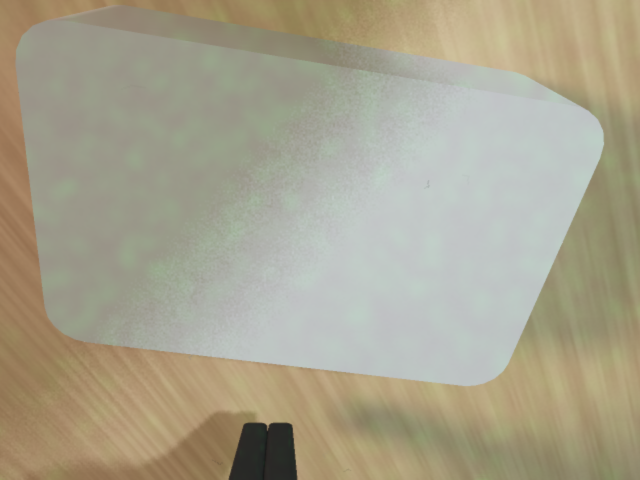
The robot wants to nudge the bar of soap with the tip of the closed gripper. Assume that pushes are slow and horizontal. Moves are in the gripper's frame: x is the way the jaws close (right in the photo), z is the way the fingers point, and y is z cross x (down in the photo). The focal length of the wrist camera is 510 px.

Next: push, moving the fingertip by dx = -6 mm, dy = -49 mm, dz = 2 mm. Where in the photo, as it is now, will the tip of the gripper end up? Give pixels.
[226, 256]

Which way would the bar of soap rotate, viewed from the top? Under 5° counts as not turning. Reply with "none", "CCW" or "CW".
CW
